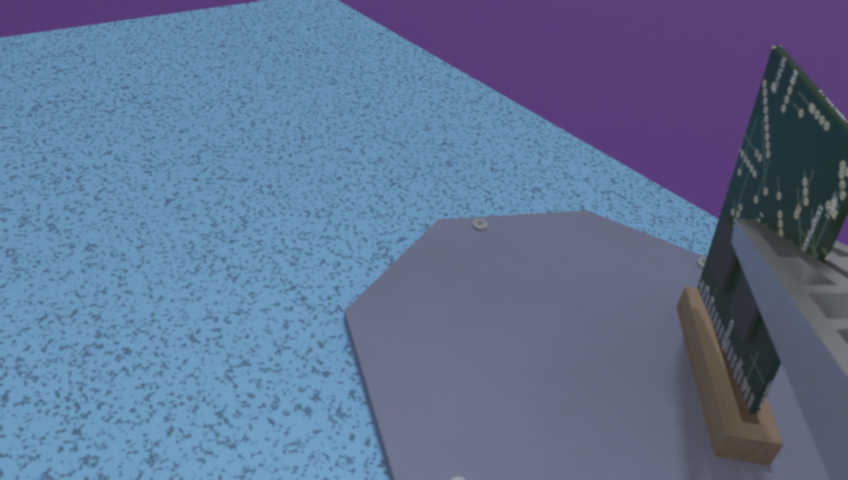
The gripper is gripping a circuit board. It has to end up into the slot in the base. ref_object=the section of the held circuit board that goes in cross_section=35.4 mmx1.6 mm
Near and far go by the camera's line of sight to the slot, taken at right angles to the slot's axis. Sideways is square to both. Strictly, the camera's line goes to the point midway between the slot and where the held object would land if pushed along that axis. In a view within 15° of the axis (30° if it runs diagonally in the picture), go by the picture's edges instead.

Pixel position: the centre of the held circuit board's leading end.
(724, 345)
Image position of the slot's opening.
(729, 355)
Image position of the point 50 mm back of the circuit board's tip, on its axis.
(801, 138)
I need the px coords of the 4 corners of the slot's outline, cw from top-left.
(704, 297), (719, 300), (760, 424), (742, 421)
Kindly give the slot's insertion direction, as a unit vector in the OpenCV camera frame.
[-0.13, 0.80, 0.59]
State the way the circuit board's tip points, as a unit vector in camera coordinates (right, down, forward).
[0.00, 0.78, 0.63]
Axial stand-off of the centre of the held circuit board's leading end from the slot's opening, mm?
4.2 mm
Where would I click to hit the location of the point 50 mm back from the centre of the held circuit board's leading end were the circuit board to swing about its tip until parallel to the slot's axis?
(834, 135)
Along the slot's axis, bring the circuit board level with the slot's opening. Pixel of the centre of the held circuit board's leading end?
(717, 360)
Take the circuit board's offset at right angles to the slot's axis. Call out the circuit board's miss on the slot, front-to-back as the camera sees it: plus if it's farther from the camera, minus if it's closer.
-3.4 mm
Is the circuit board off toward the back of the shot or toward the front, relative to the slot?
Toward the front
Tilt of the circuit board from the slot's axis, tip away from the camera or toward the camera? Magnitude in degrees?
away, 6°
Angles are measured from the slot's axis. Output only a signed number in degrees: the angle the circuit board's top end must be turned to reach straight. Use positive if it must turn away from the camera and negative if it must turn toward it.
6
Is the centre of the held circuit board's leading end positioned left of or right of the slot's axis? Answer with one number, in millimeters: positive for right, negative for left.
-1.7
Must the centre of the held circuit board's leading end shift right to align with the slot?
yes
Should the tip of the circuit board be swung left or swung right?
It should be swung left.
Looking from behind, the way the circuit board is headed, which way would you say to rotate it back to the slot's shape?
Clockwise.
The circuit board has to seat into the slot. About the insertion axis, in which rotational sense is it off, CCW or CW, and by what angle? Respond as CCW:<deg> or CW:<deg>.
CCW:6
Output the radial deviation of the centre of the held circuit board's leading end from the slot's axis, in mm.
3.8 mm
